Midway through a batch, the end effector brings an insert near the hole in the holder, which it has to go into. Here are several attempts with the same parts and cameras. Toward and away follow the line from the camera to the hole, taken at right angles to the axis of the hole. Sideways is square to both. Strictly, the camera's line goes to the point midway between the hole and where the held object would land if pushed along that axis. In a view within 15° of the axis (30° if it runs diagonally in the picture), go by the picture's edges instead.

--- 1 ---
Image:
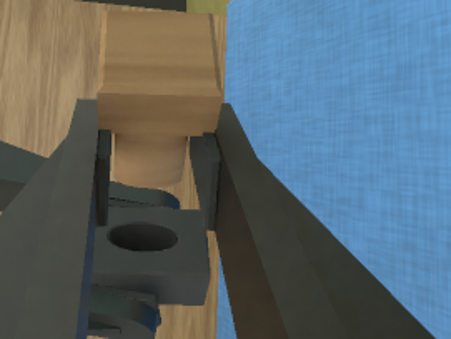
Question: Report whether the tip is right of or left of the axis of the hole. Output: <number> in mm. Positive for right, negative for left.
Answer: 0.0
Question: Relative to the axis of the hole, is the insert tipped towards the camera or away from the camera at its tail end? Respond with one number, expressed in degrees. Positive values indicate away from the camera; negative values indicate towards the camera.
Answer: 0
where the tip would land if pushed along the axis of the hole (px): (143,236)

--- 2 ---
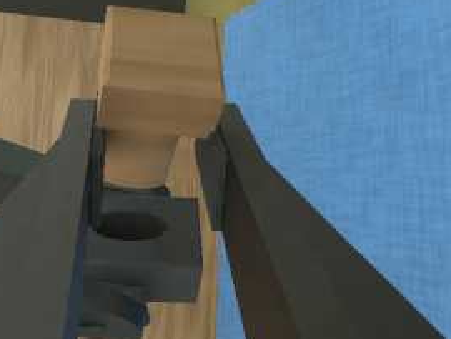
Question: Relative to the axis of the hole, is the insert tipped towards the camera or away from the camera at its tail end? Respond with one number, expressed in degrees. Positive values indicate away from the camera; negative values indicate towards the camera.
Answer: -2
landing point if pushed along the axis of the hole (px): (130,206)

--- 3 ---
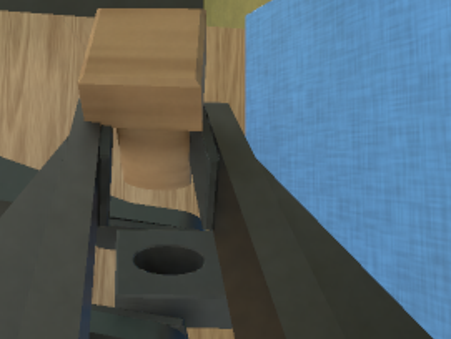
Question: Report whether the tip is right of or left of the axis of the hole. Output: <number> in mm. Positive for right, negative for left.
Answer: -3.4
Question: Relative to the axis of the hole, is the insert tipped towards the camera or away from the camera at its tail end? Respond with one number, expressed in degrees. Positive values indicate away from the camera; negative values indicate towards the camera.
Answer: 2
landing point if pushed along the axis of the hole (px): (155,248)

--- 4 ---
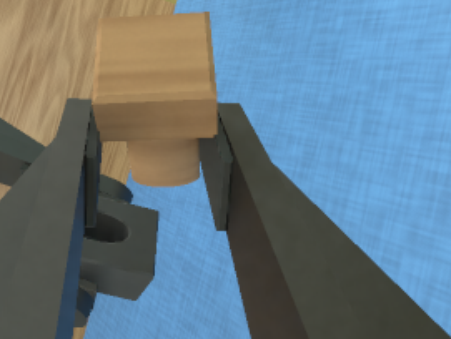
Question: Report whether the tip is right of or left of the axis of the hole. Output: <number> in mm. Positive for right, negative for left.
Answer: 8.3
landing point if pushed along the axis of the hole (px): (132,230)

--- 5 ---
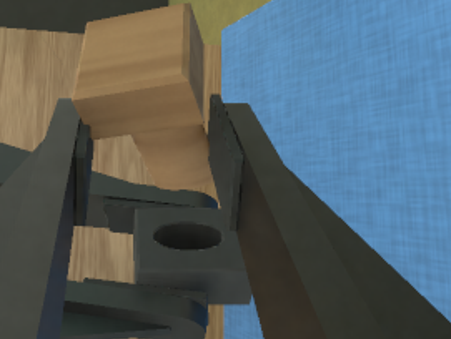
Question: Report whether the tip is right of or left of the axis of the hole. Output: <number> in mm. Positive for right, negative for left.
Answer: -2.0
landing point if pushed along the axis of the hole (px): (178,249)

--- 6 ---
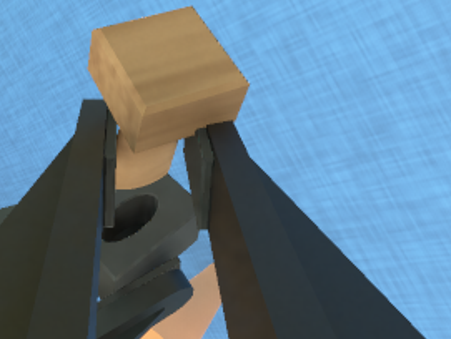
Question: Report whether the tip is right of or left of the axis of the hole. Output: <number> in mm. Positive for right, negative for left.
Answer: 1.1
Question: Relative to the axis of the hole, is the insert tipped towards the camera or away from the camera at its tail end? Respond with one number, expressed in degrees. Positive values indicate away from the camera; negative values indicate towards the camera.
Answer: -1
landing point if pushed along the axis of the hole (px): (135,211)

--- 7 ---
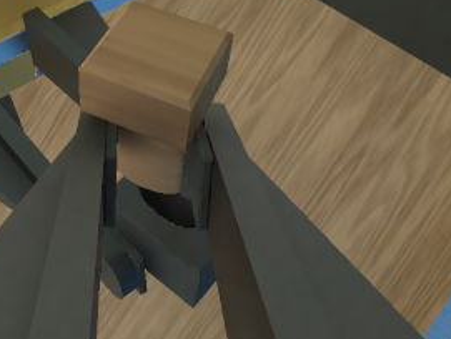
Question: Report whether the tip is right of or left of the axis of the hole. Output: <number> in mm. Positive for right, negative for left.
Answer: -5.4
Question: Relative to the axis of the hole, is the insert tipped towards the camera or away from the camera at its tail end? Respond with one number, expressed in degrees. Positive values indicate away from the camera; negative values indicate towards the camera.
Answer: 0
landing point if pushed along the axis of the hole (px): (145,205)
